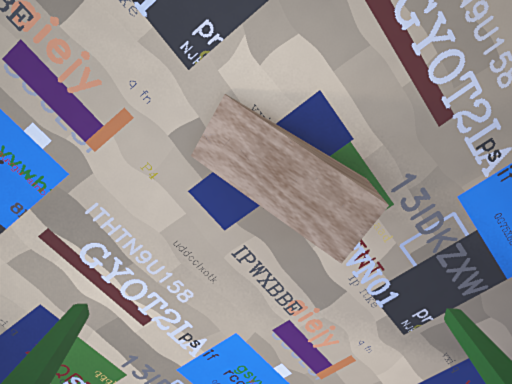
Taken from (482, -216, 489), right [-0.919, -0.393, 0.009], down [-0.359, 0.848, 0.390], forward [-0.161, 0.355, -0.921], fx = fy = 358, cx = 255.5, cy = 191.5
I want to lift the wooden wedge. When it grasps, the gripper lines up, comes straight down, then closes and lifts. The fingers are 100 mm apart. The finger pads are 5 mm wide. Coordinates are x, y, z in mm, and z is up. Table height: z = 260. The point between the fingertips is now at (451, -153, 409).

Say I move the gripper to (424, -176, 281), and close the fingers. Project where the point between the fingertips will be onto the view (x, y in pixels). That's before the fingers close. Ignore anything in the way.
(316, 149)

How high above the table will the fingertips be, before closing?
21 mm

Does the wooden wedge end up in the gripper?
No.

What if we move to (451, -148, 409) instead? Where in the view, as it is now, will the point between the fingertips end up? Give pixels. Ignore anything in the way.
(260, 325)

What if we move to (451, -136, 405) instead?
(243, 344)

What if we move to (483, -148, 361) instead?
(182, 212)

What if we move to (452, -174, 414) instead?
(298, 264)

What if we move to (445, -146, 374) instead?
(269, 266)

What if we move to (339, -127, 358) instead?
(450, 346)
